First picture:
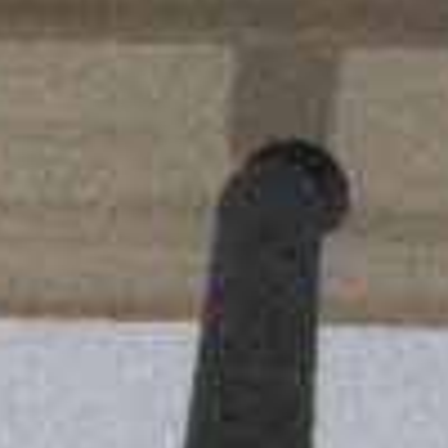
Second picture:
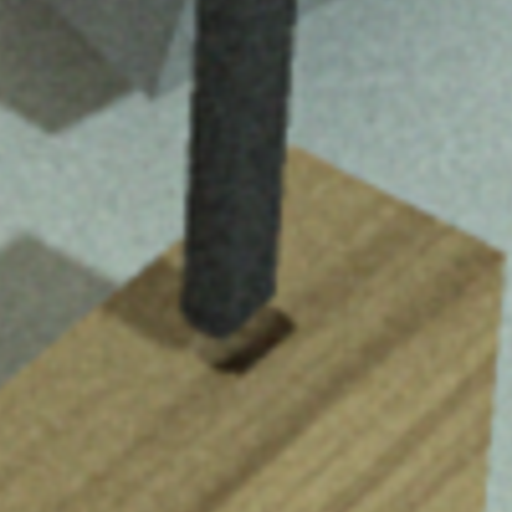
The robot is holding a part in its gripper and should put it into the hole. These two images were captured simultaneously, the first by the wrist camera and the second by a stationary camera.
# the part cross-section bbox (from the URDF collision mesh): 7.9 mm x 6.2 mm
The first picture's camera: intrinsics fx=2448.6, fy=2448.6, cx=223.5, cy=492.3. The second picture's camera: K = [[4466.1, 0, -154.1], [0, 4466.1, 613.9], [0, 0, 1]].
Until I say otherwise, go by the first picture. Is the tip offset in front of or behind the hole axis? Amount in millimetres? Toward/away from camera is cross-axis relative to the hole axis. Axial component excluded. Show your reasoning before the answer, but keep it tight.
The first picture: tip at x=270, y=208, hole at x=291, y=196
The second picture: tip at x=228, y=307, hole at x=243, y=337
Let g be the gap along the axis, d the offset away from the first picture's camera, and s the offset to the right in the first picture
s ≈ -1.6 mm
In the first picture it looks 0.9 mm out along the axis: 0.3 g + 0.95 d + 0.01 s = 0.9
In the second picture it looks 2.3 mm out along the axis: 0.73 g - 0.4 d + 0.55 s = 2.3
Solving: g = 4.2 mm, d = -0.4 mm
So: in front, 0.4 mm
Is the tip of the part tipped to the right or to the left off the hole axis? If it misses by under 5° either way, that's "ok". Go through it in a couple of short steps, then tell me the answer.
Tip at x=270, y=208
30 mm back along its center line: x=255, y=373
If it were straight, that would be at x=267, y=351
The difference has a component of 11.7 px to the left
At about 15.59 px/mm, that's 11.7 / 15.59 = 0.8 mm
Its tail end leans asin(0.8 / 30) = 2° that way, so its tip points to the right
So: ok
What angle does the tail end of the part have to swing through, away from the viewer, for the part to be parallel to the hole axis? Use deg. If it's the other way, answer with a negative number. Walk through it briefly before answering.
If it were straight, the part would be seen about 18° from end-on
It's seen about 21° from end-on
Its tail end leans 21 - 18 = 3° away from the viewer, so its tip points toward the viewer
So: -3
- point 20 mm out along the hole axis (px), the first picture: x=291, y=282
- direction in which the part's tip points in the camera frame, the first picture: [0.05, -0.46, 0.89]
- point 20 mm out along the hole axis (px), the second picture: x=248, y=148
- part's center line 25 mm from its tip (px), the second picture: x=243, y=76
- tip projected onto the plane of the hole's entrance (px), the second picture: x=227, y=346
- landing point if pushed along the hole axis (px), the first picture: x=270, y=191
